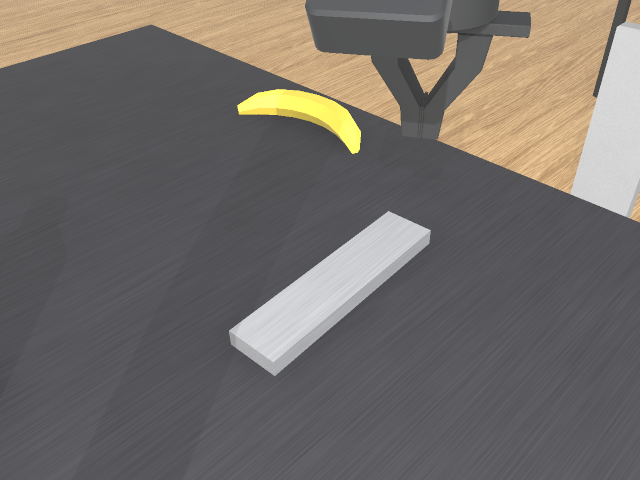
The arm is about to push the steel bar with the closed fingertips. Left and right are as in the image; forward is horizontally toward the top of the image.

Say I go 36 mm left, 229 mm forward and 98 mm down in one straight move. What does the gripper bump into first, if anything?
Nothing
